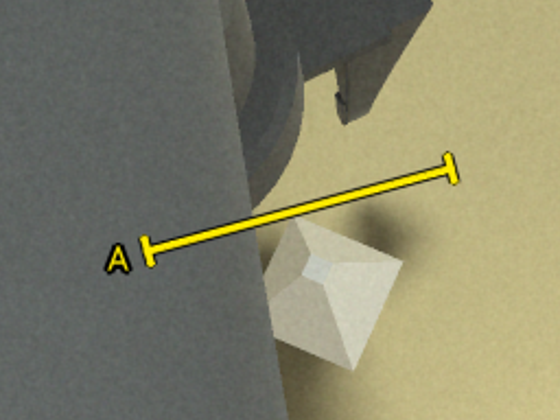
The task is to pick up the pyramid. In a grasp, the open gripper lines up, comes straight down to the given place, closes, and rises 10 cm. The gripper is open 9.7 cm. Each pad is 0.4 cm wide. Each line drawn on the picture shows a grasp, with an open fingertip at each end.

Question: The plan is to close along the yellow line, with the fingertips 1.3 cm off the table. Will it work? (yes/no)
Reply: no
